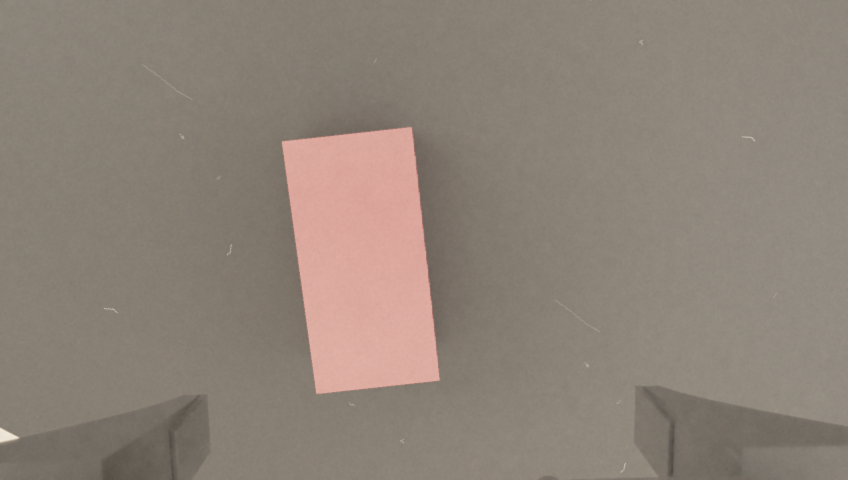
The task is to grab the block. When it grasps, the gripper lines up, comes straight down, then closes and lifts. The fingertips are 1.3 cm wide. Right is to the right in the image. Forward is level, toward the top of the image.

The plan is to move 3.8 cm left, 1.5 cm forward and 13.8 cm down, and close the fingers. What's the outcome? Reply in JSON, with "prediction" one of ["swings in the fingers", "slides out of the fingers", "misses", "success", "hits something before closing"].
{"prediction": "success"}
